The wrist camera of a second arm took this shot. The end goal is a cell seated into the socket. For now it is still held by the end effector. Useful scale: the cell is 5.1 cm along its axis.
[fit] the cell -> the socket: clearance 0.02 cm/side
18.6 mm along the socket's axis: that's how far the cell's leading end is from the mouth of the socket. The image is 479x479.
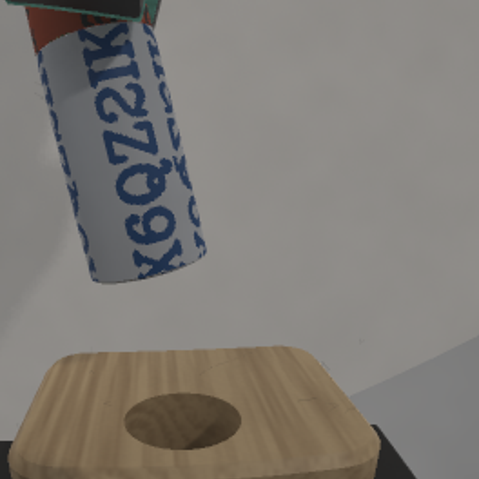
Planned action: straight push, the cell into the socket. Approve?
Not yet. Tilt the cell's rear end 12° right, pivoting on its tip. Move the cell 3.6 mm right and 3.9 mm toward the camera. Then guide it straight in.
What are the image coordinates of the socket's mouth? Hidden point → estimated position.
(182, 418)
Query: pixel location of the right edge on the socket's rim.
(240, 416)
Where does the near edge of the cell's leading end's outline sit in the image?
(147, 279)
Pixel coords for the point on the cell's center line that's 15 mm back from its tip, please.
(119, 145)
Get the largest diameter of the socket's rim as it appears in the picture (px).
117 px
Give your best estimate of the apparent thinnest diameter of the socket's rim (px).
57 px
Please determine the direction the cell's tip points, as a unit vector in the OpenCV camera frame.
[0.23, 0.95, 0.21]
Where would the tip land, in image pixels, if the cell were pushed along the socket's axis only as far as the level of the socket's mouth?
(154, 405)
